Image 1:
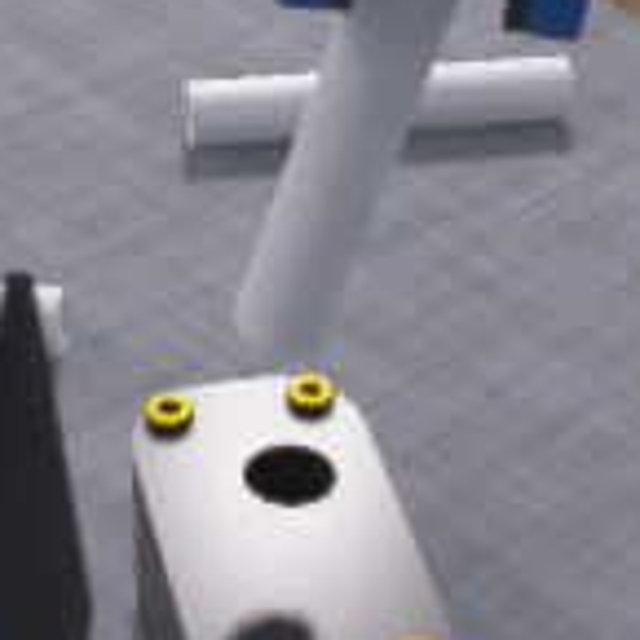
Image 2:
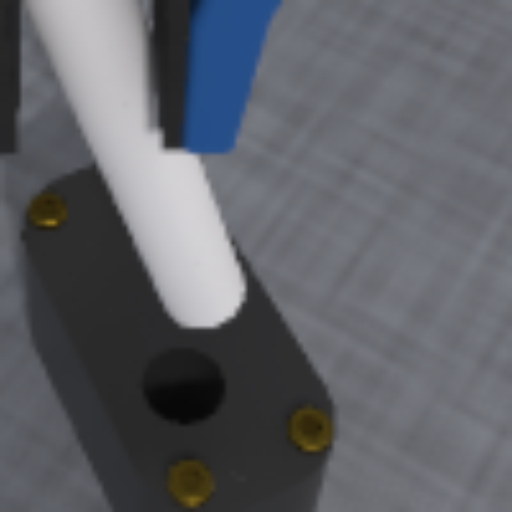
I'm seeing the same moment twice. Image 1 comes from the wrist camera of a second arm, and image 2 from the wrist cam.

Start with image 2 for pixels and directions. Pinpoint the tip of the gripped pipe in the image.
(203, 290)

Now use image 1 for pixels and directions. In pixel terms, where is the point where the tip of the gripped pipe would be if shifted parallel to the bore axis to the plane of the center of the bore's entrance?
(274, 478)

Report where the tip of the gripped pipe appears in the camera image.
(279, 326)

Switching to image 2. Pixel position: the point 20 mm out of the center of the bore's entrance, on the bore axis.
(189, 307)

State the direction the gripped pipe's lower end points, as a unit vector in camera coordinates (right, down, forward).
[0.28, 0.64, 0.71]

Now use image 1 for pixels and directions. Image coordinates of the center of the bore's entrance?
(290, 475)

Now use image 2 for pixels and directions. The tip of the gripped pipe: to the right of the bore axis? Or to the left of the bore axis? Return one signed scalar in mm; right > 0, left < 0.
+2

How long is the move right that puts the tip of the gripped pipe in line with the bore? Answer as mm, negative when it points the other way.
-2

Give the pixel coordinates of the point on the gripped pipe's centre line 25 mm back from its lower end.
(156, 180)

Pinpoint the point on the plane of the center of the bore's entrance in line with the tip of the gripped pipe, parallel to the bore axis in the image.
(195, 377)

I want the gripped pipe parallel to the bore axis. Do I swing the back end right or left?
Right

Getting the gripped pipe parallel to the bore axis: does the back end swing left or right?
Right

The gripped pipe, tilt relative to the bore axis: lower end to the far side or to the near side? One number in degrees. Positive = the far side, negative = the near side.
+3

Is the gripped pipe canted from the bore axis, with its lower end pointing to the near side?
No

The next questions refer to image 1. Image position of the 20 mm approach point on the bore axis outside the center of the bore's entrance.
(295, 339)

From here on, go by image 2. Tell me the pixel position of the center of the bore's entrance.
(183, 385)

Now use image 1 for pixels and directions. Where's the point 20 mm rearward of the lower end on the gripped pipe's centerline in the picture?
(334, 180)
